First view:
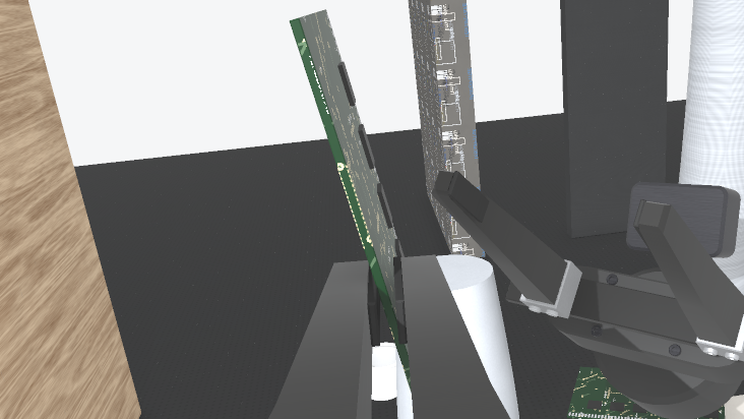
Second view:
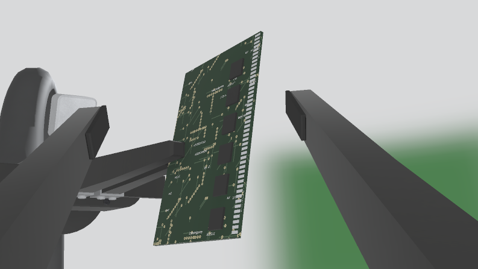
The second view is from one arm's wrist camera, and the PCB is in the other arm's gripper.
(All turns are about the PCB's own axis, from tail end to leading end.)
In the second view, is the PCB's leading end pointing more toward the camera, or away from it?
toward

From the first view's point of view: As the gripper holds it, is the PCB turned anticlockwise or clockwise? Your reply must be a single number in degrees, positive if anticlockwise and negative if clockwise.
12

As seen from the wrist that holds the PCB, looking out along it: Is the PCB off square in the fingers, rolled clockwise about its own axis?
no
